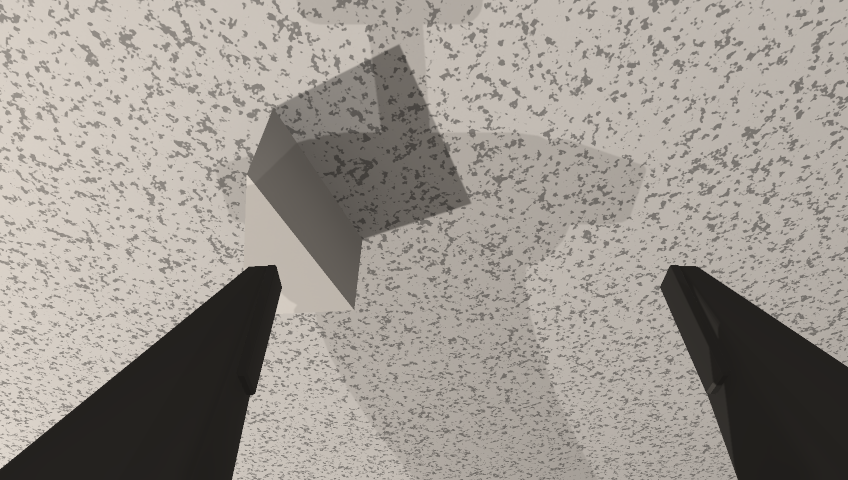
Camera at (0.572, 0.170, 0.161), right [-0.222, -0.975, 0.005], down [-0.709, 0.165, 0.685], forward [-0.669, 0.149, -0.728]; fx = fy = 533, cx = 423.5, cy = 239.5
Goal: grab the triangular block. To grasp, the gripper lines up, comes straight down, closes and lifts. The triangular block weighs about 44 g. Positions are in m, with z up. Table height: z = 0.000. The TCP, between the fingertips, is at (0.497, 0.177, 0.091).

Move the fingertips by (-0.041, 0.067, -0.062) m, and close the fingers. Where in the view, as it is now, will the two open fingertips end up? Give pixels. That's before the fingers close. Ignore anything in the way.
(182, 251) and (395, 251)

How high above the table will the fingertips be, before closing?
0.028 m

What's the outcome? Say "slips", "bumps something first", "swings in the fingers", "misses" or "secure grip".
secure grip

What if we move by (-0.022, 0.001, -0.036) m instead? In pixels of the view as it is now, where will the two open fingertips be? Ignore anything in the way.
(334, 234) and (608, 234)

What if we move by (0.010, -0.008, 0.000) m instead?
(298, 230) and (715, 230)

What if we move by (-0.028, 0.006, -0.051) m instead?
(332, 215) and (579, 215)

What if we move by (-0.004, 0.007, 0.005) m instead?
(249, 314) and (635, 313)
